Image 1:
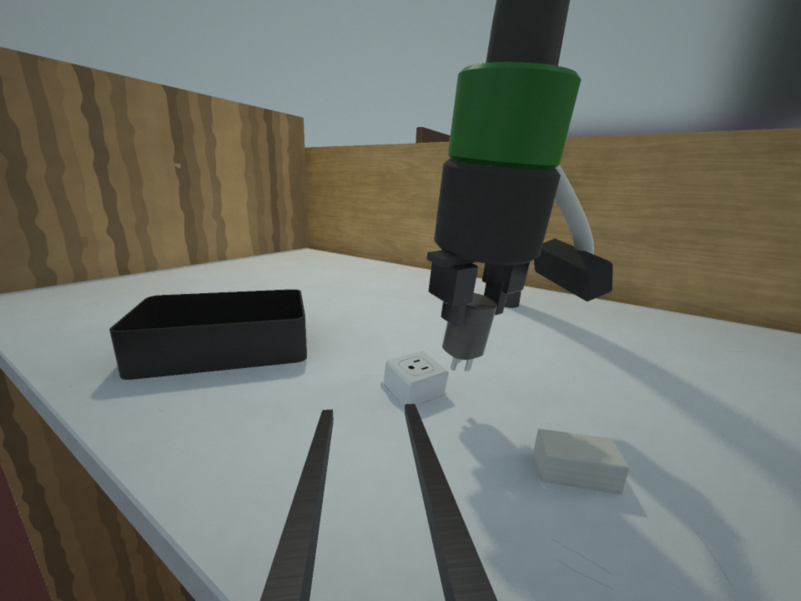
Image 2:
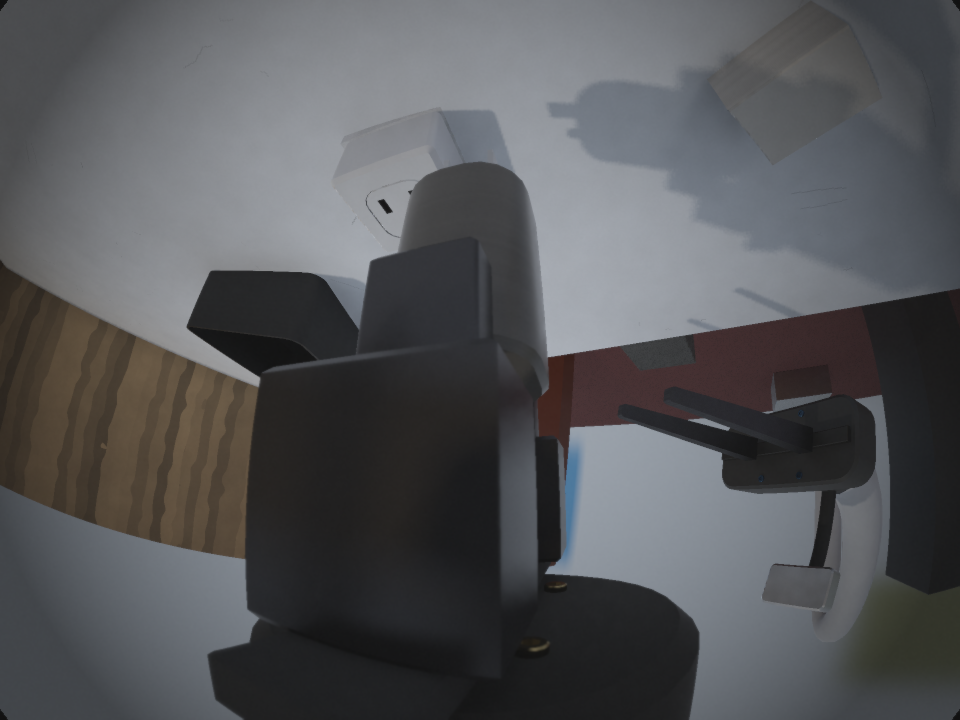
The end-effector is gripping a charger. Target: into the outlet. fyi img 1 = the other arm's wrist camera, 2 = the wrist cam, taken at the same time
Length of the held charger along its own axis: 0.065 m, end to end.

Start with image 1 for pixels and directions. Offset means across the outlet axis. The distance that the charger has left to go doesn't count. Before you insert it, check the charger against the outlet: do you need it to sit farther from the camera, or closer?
Farther

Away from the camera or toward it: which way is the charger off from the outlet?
toward

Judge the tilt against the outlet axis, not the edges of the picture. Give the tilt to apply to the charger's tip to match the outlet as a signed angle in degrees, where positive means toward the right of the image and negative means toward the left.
+2°

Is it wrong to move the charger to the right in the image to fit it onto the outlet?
Yes

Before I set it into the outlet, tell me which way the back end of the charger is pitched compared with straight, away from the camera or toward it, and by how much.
Away from the camera by 2°

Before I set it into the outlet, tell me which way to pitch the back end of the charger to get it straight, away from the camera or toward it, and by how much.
Toward the camera by 2°
